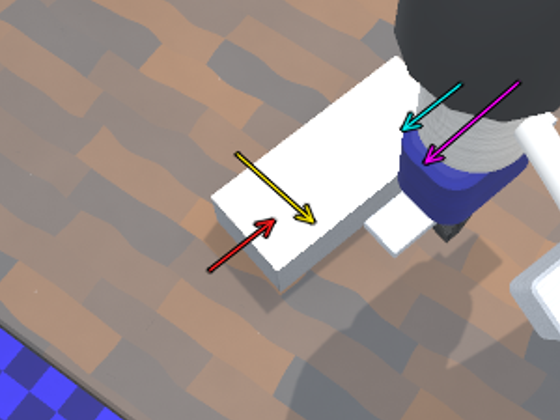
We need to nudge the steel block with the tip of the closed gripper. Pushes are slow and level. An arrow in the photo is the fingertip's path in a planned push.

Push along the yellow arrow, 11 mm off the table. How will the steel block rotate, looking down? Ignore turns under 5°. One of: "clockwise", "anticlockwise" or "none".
anticlockwise
